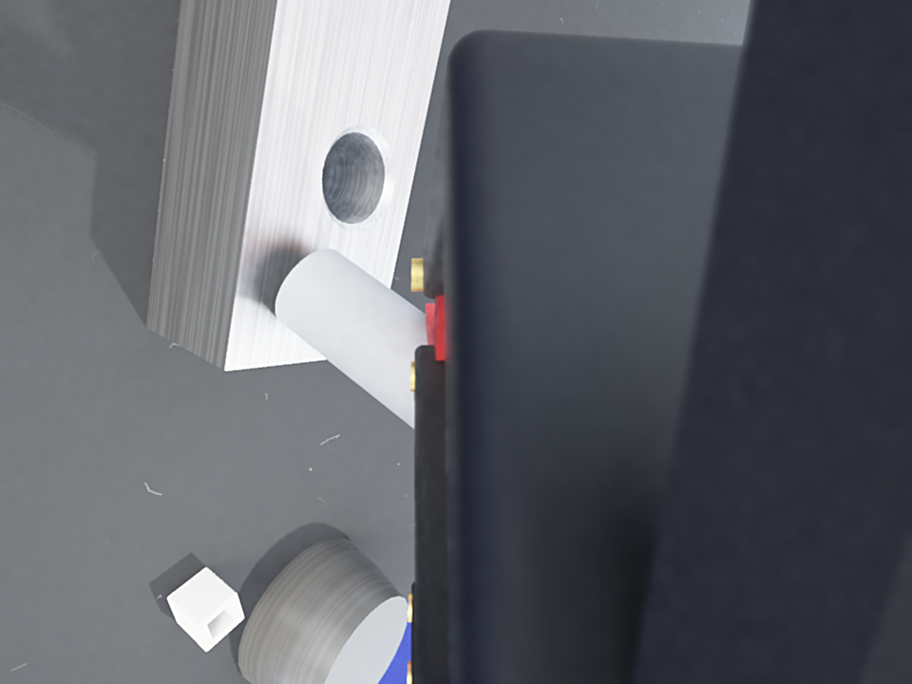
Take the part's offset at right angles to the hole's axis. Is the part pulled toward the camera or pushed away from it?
pulled

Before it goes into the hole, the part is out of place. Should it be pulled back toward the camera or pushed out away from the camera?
Pushed out

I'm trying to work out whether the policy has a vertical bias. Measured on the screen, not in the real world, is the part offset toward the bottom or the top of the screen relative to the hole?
Bottom

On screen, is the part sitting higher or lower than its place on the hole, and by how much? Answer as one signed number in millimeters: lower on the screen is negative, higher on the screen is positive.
-31.7 mm

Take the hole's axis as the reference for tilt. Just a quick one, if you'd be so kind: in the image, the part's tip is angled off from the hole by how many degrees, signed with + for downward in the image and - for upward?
-17°

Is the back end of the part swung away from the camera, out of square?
Yes
